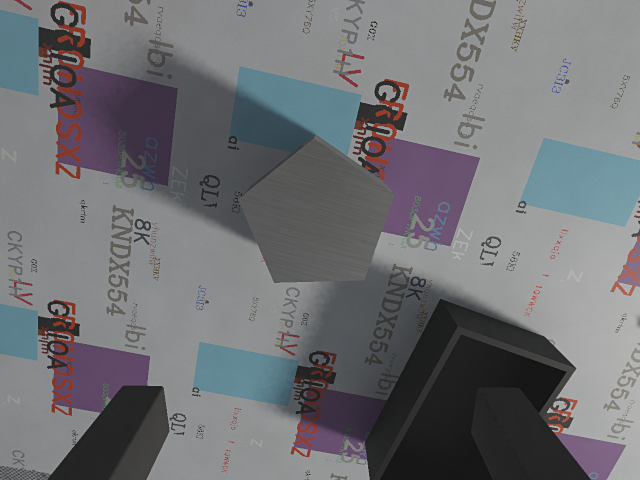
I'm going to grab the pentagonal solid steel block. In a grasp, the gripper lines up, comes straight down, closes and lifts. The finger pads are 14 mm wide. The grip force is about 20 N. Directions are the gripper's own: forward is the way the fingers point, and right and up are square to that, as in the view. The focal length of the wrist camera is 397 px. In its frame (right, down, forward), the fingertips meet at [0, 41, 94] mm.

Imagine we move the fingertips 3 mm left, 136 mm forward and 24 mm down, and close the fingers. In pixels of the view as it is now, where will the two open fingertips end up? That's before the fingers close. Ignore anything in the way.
[253, 276] and [378, 277]

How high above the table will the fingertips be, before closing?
18 mm

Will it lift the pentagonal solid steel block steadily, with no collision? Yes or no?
No

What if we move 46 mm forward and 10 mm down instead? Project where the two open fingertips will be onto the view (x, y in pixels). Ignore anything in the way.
[217, 342] and [423, 343]
